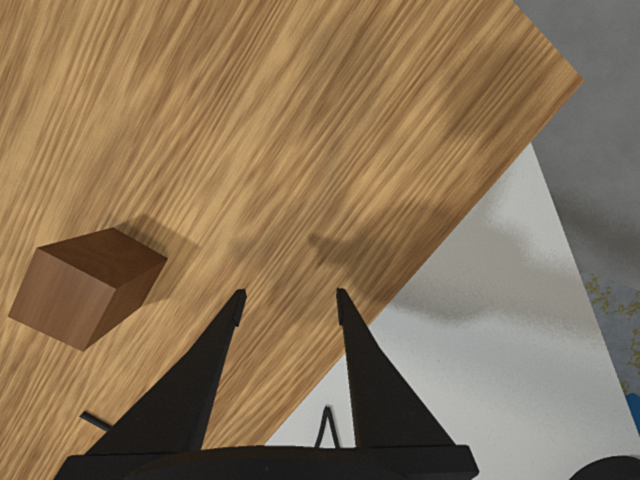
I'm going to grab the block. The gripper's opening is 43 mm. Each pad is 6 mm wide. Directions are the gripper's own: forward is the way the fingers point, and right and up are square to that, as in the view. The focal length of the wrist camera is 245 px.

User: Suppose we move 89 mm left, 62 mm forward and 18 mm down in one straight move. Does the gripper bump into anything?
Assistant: Yes
